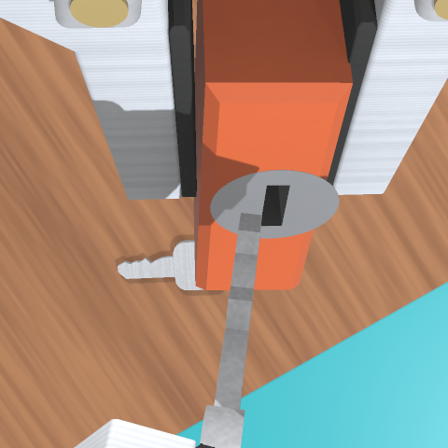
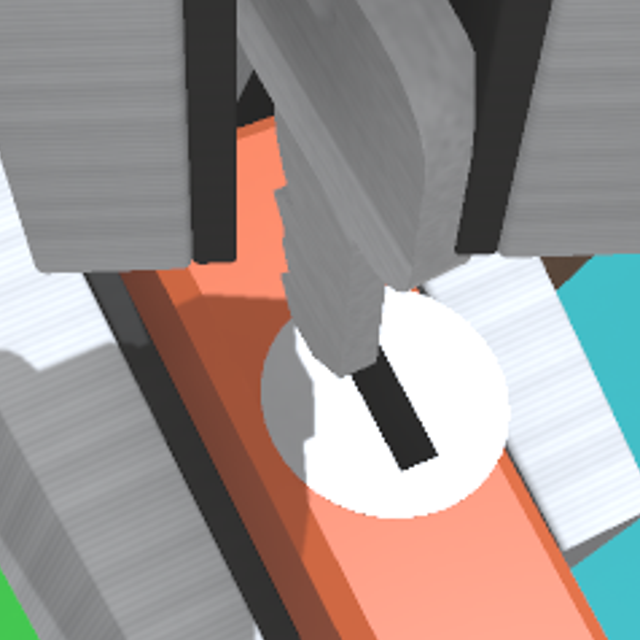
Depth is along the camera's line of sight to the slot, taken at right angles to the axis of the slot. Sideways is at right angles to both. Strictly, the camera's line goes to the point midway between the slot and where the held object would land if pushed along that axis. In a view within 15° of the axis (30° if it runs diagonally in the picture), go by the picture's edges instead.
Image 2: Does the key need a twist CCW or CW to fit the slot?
It needs a 2° twist CW.

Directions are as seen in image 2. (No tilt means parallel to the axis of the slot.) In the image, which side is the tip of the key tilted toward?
Right

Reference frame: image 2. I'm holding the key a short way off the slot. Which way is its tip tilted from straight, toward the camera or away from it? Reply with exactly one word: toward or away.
away

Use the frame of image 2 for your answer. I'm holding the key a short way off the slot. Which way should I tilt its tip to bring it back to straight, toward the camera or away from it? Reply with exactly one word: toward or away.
toward

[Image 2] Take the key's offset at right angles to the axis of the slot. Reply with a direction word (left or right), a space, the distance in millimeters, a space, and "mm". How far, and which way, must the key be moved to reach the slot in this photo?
right 5 mm

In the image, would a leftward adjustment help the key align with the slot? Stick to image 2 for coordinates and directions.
No

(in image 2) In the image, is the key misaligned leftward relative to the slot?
Yes
